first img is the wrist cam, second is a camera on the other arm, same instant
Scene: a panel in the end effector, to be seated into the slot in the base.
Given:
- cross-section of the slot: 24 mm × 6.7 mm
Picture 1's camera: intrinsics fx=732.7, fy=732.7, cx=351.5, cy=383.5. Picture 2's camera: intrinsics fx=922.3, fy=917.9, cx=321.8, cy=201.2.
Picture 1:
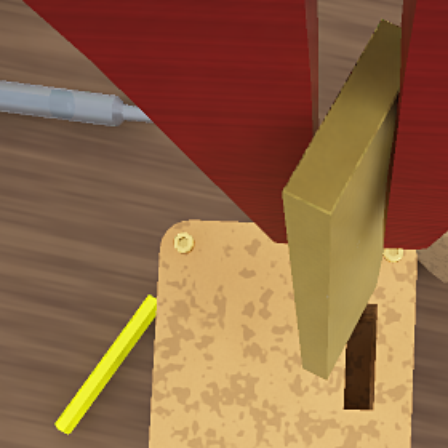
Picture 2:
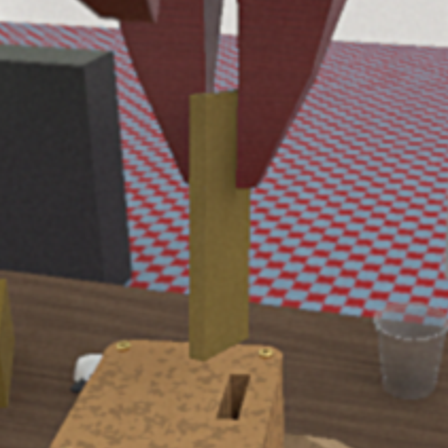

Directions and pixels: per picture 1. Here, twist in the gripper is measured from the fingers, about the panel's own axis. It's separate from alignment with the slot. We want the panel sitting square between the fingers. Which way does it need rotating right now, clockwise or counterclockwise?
It needs rotating counterclockwise, by 24.6°.

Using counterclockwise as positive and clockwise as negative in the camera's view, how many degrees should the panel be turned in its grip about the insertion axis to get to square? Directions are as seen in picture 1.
+24.6°

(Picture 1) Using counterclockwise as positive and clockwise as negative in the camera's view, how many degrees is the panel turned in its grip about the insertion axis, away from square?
-24.6°

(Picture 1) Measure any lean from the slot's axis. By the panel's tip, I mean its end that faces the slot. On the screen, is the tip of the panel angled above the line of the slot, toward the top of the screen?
No

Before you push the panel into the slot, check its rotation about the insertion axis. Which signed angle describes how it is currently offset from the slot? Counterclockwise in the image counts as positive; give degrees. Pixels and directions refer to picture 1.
-24.7°

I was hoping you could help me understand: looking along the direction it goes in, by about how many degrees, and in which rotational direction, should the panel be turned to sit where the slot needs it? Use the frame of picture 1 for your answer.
24.7° counterclockwise

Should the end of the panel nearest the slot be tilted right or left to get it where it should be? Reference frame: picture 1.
right

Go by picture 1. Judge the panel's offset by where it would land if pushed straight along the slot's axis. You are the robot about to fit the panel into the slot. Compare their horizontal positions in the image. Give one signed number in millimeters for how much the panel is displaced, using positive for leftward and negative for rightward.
+5 mm

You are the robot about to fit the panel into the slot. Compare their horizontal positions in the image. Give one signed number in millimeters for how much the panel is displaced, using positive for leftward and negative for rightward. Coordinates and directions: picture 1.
+5 mm

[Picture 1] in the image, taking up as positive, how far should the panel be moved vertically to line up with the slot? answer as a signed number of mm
-5 mm
